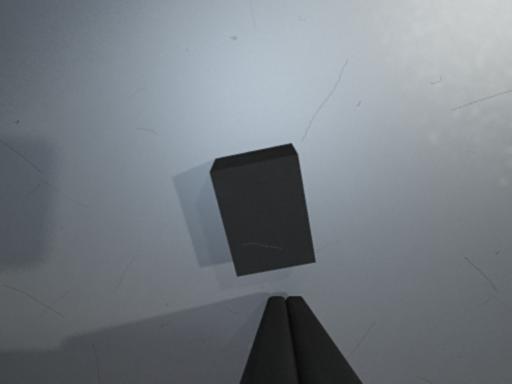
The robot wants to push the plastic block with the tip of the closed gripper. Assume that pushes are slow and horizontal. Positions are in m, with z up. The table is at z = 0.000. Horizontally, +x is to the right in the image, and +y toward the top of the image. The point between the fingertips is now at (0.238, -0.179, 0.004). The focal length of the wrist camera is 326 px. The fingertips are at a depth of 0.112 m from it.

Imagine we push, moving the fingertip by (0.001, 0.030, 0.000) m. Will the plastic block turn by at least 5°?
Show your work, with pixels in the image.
The push goes from (285, 309) to (291, 232).
In the image, it goes mostly up.
The center of mass is at (264, 209).
The push's line passes right of the center of mass.
Pushing up, right of the center of mass, turns it counterclockwise.
Answer: Yes.
